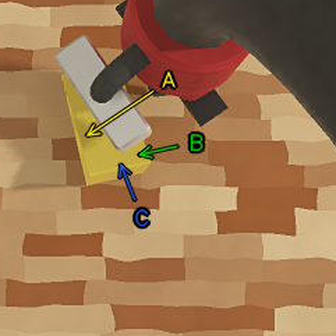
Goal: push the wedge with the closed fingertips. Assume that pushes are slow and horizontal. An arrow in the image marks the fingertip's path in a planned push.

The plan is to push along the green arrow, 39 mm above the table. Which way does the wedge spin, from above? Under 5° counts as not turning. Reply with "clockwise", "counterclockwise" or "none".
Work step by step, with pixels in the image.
The push goes from (177, 146) to (140, 154).
In the image, it goes mostly left.
The center of mass is at (107, 136). Projected to the push's height, it's at (109, 130).
The push's line passes below the center of mass.
Pushing left, below the center of mass, turns it clockwise.
Answer: clockwise
